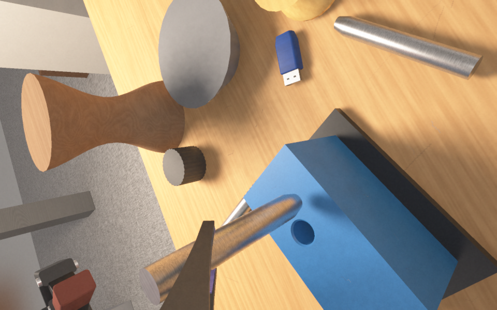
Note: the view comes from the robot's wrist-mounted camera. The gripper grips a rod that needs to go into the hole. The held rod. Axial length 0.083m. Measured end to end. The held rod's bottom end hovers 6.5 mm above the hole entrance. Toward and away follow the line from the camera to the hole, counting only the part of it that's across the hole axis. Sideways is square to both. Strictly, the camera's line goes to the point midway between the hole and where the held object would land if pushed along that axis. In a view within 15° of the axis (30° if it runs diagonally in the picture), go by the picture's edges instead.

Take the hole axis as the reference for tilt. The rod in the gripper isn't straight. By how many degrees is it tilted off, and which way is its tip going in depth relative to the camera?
4°, tip toward the camera

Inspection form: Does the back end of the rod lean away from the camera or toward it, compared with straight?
The back end leans 4° away from the camera.

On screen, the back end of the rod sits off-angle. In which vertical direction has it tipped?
Down

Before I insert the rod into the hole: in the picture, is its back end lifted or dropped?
Dropped

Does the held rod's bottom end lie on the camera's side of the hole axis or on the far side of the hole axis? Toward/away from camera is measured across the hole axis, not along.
camera's side

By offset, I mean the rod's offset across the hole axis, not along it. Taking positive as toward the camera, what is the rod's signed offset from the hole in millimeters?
+10.6 mm

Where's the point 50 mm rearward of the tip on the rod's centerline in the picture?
(224, 242)

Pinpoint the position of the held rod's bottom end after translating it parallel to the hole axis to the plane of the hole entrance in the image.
(302, 198)

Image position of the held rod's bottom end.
(295, 201)

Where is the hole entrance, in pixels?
(302, 233)

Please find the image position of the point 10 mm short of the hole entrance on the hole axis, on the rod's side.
(292, 239)

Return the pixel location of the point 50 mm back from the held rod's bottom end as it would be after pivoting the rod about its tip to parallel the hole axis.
(225, 232)

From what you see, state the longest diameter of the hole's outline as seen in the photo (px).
26 px

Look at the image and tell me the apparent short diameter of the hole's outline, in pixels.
19 px

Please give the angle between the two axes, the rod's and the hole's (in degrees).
6°
